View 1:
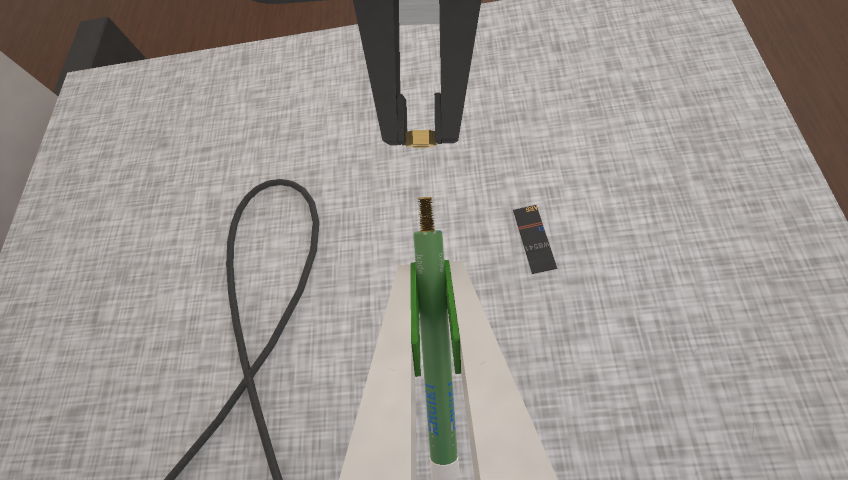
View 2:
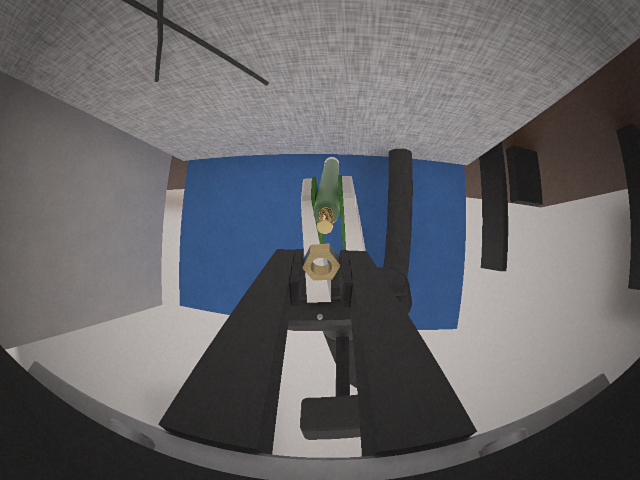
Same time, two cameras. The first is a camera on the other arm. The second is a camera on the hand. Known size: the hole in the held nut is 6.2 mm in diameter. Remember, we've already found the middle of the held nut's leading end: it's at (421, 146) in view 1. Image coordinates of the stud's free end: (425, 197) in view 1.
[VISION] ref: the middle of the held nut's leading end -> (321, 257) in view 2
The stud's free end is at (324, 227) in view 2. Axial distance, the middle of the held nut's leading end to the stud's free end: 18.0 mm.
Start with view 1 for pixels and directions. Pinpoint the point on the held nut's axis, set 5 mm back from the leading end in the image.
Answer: (420, 132)
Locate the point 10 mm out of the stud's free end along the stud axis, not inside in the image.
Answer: (423, 169)
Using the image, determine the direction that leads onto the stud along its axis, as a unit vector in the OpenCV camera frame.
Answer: [0.07, 0.99, 0.11]
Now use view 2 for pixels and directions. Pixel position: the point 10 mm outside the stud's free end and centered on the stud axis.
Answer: (323, 241)
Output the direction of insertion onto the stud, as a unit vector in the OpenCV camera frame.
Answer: [0.07, -0.49, 0.87]
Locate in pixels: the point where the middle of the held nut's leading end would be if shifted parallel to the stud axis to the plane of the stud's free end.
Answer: (324, 230)
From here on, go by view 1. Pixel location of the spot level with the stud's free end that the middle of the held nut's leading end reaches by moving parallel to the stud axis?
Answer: (424, 197)
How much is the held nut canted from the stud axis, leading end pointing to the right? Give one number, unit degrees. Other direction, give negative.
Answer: -3
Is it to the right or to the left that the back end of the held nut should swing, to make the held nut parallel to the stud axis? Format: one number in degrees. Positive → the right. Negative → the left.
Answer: -3
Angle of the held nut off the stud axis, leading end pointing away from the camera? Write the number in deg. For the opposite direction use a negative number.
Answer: -1
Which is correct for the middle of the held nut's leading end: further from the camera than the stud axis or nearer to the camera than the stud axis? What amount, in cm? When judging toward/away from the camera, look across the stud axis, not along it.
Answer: 0.1 cm nearer
